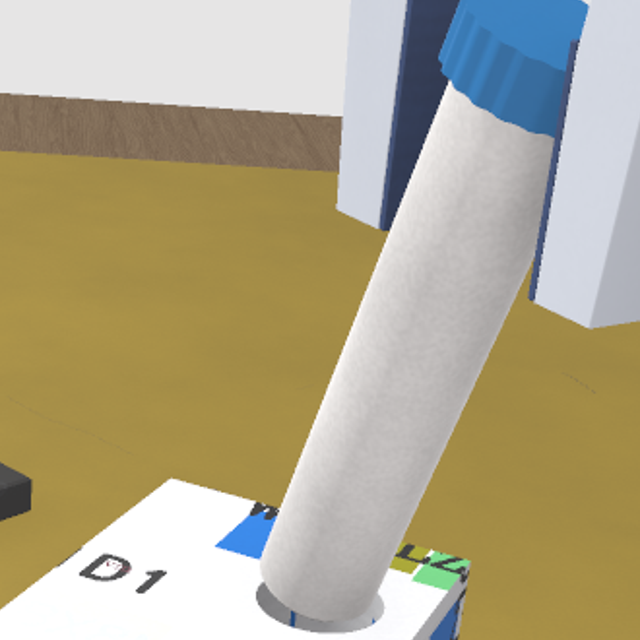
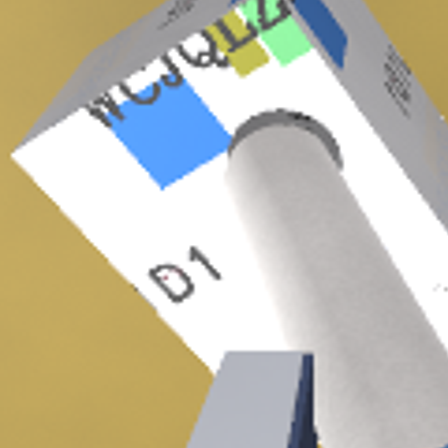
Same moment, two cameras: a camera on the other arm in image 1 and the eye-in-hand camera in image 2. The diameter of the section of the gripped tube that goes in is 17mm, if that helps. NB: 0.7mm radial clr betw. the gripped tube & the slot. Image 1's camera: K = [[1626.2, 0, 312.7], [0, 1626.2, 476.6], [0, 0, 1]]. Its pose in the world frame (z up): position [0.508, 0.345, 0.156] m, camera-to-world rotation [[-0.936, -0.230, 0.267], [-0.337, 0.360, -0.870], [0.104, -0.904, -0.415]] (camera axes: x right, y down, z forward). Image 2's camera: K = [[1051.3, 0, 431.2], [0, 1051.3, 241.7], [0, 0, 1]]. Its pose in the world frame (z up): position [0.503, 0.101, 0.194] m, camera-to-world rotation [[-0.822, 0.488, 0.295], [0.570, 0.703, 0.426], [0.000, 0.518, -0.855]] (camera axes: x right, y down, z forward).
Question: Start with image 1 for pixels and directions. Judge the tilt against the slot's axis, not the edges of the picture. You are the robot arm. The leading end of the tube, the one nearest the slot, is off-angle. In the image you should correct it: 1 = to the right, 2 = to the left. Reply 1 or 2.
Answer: 1
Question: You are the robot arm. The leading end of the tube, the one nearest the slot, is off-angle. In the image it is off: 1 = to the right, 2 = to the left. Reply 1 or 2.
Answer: 2
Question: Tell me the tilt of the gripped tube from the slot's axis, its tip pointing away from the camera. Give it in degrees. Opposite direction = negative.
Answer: 15
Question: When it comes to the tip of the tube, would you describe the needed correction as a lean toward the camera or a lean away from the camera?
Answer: Toward
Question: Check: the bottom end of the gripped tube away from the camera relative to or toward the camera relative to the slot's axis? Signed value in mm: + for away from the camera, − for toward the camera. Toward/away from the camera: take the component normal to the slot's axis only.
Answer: 0
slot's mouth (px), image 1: (320, 600)
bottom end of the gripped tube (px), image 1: (315, 581)
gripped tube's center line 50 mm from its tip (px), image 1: (436, 301)
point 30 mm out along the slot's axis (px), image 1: (343, 405)
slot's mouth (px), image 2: (285, 162)
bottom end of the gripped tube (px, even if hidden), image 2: (277, 172)
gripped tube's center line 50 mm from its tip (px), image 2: (364, 351)
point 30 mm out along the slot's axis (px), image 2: (258, 262)
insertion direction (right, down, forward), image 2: [0.00, -0.52, 0.86]
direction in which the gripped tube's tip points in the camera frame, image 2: [-0.33, -0.48, 0.81]
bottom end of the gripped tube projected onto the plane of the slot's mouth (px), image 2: (279, 164)
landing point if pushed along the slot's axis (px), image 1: (313, 598)
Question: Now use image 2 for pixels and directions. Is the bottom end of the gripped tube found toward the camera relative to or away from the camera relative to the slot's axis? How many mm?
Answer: away, 1 mm
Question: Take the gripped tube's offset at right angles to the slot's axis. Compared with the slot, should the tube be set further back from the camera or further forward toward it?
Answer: Further forward
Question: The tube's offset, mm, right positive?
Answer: -1 mm
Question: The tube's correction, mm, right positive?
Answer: 1 mm
